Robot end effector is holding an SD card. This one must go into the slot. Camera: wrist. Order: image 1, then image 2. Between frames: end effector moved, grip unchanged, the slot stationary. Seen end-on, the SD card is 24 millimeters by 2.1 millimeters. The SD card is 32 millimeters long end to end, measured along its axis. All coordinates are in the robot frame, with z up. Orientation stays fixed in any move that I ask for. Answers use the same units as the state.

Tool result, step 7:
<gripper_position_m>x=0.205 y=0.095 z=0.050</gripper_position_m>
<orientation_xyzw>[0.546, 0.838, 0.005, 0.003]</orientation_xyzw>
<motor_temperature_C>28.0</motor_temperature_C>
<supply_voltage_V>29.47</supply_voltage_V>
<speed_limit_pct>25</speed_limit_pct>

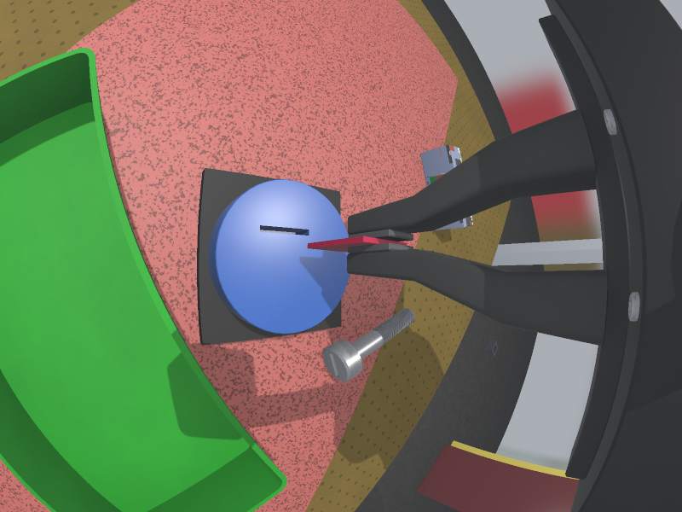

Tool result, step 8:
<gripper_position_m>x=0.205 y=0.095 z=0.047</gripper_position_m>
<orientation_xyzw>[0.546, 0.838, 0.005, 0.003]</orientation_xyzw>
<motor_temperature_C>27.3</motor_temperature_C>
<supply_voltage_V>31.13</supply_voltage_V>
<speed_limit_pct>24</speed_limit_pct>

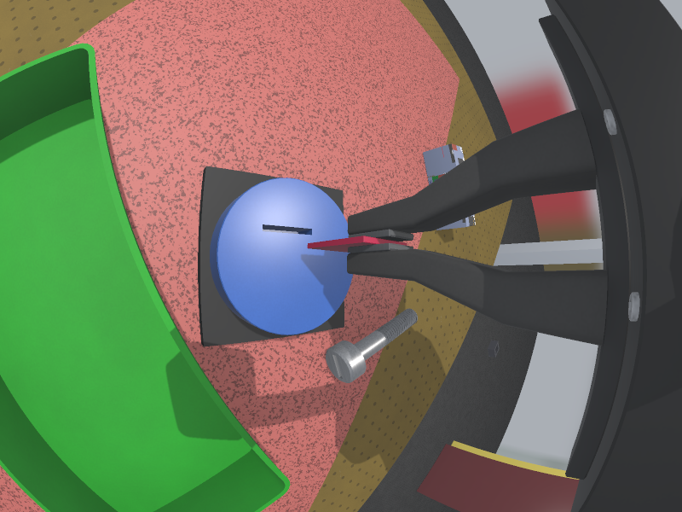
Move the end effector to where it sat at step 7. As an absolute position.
x=0.205 y=0.095 z=0.050

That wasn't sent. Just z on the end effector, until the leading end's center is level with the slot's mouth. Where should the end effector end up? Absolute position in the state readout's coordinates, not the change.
x=0.205 y=0.095 z=0.037

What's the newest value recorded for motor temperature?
27.3 C
